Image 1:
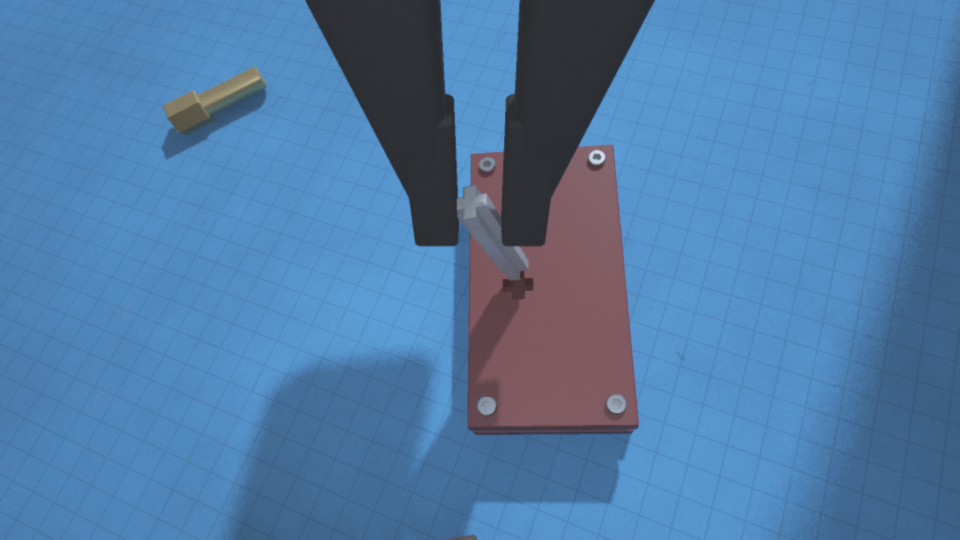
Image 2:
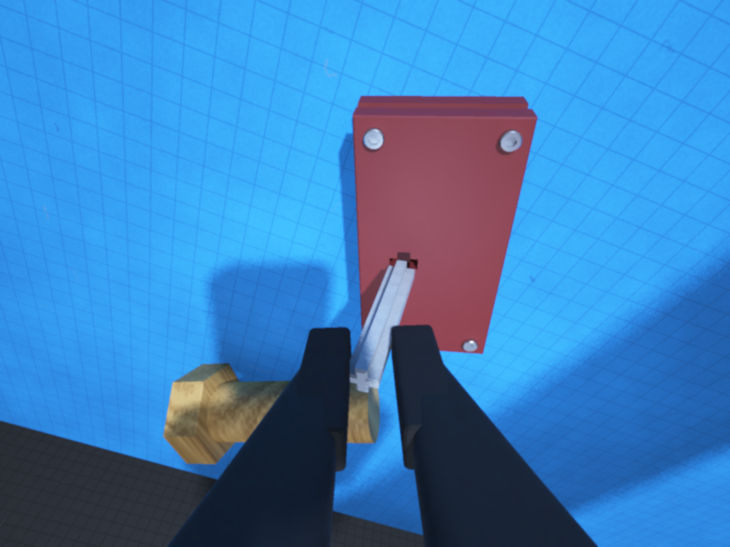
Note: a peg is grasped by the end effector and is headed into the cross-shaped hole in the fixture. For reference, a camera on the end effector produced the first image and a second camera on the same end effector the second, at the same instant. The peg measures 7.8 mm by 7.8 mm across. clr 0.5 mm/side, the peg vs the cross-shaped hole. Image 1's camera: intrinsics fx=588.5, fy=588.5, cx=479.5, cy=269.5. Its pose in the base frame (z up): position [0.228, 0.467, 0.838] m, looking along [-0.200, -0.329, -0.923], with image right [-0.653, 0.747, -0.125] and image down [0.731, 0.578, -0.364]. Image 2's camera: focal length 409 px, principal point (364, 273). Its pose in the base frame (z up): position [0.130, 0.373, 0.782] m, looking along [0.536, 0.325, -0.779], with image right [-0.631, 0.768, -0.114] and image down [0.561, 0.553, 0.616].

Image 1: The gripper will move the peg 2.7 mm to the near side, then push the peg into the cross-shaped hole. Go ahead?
Not yet. Swing the peg's back end 10 deg right, pivoting on its tip. Then make that move, and slide it straight in.
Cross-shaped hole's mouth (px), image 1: (517, 284)
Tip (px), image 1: (515, 267)
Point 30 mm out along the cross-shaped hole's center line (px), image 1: (509, 242)
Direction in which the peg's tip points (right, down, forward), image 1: [0.30, 0.34, 0.89]
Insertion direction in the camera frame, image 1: [0.12, 0.36, 0.92]
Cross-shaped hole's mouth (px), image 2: (403, 263)
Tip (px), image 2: (402, 270)
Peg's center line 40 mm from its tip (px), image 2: (363, 376)
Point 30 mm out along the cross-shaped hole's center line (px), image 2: (398, 333)
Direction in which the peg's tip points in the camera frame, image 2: [0.29, -0.60, 0.74]
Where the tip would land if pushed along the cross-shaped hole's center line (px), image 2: (403, 256)
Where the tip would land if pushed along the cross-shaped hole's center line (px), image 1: (517, 276)
